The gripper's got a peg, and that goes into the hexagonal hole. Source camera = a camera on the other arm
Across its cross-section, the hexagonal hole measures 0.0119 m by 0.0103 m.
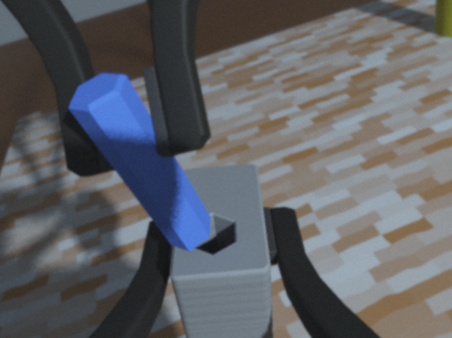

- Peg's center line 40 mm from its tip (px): [105, 103]

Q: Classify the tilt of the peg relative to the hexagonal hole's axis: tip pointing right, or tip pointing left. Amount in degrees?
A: Right, 15 degrees
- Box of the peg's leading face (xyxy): [176, 217, 208, 249]
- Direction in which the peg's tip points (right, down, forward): [0.29, 0.73, 0.62]

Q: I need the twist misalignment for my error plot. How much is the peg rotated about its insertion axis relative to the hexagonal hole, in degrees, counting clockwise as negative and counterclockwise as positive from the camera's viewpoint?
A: -3°

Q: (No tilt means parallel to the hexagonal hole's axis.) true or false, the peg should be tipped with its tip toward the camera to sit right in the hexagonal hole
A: true
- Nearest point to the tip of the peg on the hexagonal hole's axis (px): [212, 226]
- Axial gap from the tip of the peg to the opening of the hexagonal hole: 2.0 mm
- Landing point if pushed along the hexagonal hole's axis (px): [193, 238]
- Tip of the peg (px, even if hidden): [192, 232]
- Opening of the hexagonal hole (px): [212, 232]
